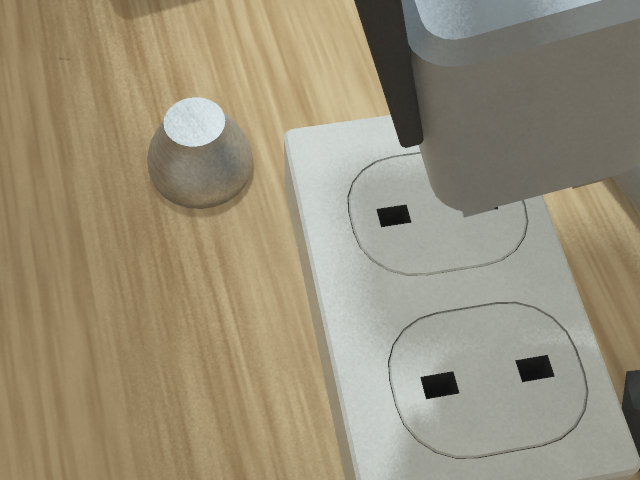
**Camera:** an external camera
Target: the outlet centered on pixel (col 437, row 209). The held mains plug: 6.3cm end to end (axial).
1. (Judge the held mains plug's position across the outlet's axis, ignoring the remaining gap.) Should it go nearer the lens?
No
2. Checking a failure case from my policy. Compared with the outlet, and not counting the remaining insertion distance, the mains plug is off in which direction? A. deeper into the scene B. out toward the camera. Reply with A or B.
B
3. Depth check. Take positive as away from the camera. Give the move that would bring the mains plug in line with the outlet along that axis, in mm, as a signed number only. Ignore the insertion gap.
+15
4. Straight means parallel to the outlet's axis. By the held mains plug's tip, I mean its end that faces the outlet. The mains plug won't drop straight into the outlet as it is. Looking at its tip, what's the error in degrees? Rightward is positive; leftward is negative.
+11°
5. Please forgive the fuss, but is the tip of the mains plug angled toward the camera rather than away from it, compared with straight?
No
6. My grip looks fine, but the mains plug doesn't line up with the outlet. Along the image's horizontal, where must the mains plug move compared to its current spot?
To the left of it.
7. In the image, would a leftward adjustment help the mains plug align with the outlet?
Yes
